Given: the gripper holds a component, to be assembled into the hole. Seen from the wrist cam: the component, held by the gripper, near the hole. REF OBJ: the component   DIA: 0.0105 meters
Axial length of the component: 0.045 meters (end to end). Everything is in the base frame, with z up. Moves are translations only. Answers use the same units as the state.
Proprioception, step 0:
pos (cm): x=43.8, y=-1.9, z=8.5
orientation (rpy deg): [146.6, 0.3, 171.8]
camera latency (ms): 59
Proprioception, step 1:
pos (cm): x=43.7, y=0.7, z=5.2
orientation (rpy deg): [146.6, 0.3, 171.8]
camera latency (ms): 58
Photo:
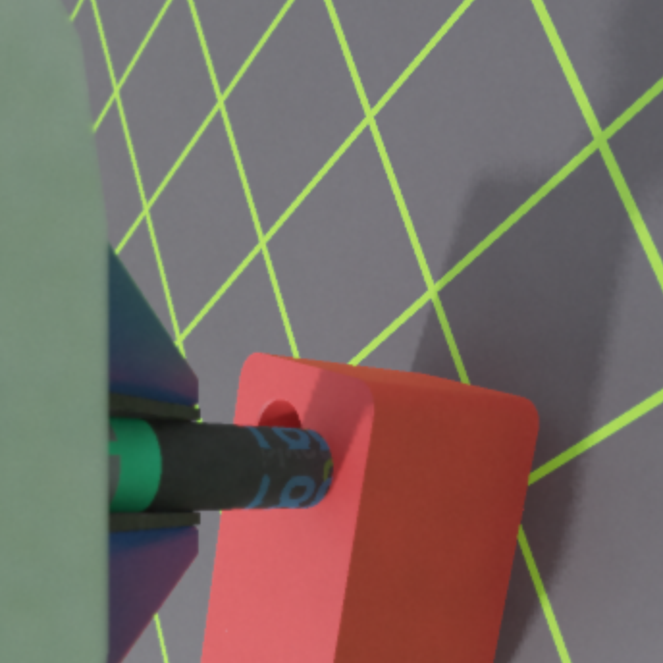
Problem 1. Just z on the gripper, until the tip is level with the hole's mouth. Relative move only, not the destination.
x=0.0, y=0.0, z=-0.1
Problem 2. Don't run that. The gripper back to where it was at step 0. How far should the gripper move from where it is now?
x=0.1, y=-2.6, z=3.3
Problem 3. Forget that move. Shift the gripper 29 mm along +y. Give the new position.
x=43.7, y=3.6, z=5.2
